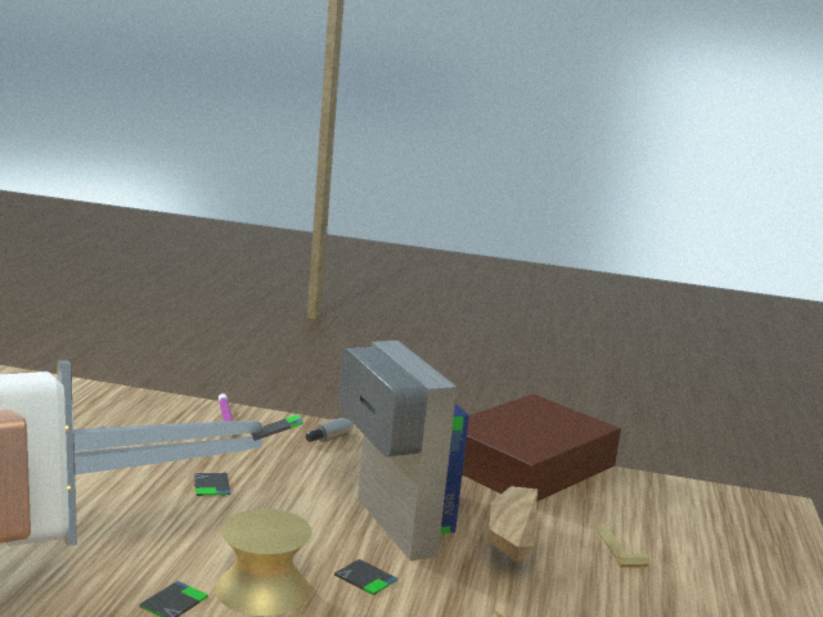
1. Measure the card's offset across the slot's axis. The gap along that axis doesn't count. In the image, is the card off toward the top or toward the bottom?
Bottom
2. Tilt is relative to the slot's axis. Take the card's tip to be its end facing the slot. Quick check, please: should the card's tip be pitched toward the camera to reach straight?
No
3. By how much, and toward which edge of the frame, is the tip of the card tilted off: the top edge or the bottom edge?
14° toward the top edge
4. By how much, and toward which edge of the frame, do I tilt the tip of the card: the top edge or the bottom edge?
14° toward the bottom edge
